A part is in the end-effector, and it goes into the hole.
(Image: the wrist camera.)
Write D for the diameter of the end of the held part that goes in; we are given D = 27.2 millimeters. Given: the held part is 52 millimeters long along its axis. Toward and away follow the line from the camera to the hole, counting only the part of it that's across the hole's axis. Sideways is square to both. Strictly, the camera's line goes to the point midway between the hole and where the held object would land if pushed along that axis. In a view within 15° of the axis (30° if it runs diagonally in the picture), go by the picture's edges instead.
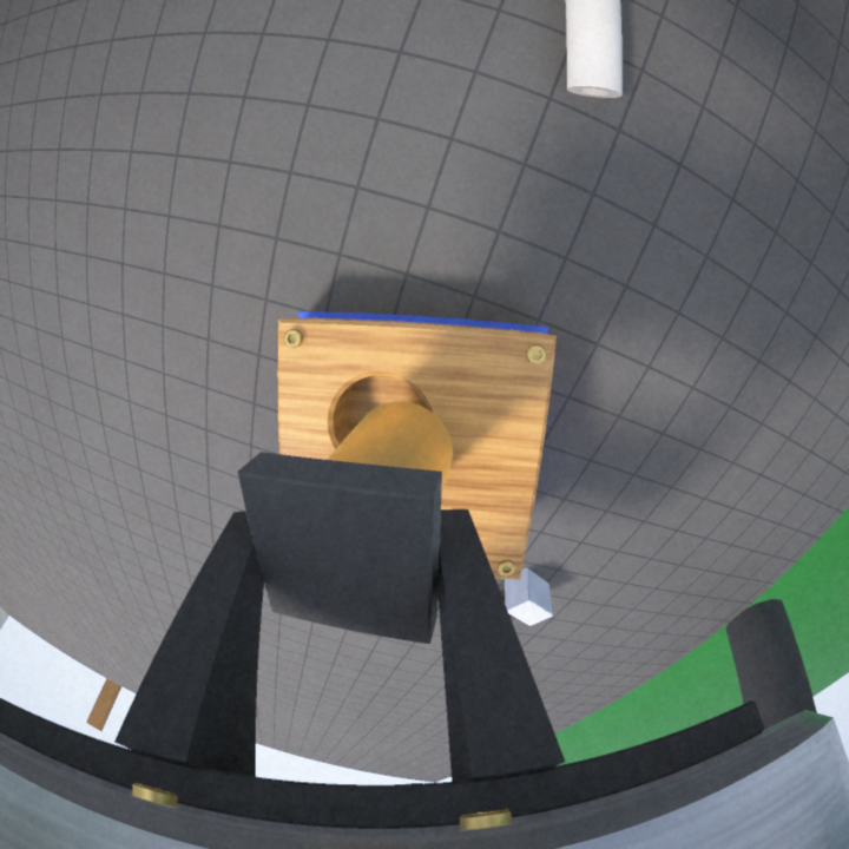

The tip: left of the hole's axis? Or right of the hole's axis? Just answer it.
Right

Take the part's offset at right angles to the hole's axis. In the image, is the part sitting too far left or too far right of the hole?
Right

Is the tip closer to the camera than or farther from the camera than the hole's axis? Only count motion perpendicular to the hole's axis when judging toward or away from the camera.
Farther

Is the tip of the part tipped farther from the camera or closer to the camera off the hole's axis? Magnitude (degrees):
9.4 degrees closer

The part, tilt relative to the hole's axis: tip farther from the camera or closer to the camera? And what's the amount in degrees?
9.4 degrees closer

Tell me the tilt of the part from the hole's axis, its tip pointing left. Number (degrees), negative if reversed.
-2.3

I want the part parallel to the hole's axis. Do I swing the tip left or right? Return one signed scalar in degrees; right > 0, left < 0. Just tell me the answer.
-2.3

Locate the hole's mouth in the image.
(379, 425)

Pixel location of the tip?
(404, 446)

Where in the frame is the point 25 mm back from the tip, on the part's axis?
(379, 491)

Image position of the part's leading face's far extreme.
(386, 478)

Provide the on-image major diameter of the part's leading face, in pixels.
86

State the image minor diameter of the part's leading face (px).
76

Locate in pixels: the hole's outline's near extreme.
(403, 382)

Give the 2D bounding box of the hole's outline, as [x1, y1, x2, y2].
[332, 376, 430, 472]

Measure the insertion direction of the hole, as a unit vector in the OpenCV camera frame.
[0.08, -0.25, 0.97]

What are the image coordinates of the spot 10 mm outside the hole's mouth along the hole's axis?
(373, 435)

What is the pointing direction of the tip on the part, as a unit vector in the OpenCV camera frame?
[0.19, -0.36, 0.91]

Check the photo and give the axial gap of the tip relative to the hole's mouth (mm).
3.2

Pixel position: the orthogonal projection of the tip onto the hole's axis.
(377, 428)

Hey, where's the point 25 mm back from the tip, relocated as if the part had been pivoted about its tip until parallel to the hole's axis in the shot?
(390, 480)

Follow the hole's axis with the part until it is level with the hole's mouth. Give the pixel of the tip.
(406, 442)
